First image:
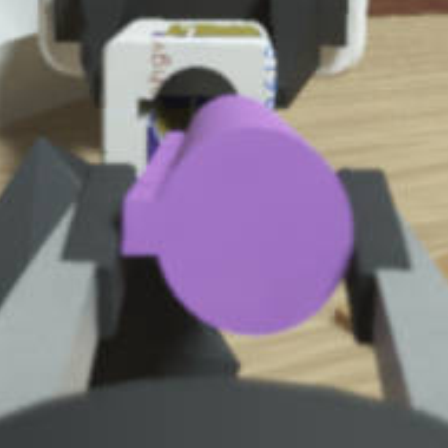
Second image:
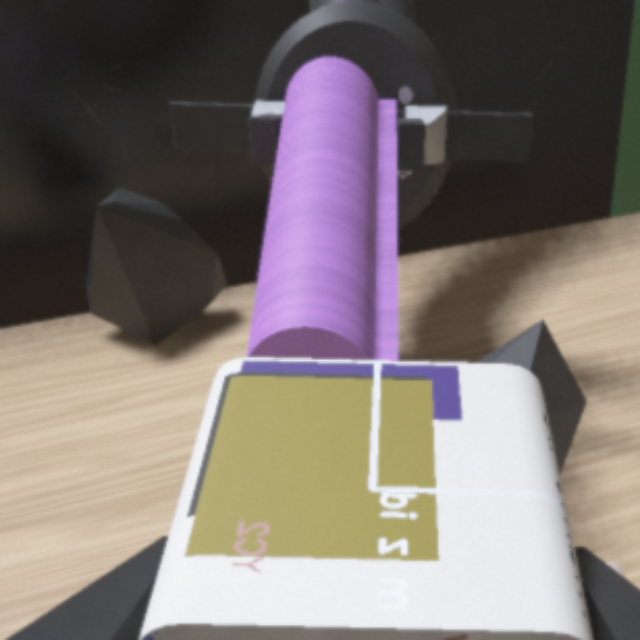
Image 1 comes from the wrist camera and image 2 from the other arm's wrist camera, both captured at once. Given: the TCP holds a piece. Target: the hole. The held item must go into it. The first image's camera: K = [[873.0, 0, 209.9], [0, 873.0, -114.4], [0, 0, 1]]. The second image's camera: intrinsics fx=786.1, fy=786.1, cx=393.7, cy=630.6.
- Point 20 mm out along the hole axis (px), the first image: [193, 127]
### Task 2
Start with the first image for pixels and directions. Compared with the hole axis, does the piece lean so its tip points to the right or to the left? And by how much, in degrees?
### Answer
Left, 0.9°
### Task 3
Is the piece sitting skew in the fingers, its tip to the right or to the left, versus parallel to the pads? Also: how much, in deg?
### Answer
Left, 1.4°
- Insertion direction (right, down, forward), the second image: [-0.01, 0.76, -0.65]
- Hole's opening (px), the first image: [196, 112]
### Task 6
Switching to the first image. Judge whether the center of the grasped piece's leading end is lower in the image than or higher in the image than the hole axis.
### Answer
Lower
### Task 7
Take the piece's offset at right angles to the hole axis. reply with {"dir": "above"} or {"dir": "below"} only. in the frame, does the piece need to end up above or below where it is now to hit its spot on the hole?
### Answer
{"dir": "above"}
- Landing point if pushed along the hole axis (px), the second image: [296, 482]
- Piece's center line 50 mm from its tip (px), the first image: [240, 171]
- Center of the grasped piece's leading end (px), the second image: [310, 383]
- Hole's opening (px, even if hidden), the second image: [361, 471]
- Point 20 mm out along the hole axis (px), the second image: [365, 402]
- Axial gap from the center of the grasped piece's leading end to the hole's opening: 30 mm
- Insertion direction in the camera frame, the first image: [0.02, 0.06, 1.00]
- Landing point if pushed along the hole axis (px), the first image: [234, 122]
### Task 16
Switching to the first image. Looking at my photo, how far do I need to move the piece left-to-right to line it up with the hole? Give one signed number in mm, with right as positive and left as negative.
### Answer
-11 mm
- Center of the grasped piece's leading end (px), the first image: [235, 147]
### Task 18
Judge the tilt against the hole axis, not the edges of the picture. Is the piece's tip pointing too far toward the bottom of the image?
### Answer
Yes
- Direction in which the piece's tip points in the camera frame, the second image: [0.00, 0.84, -0.54]
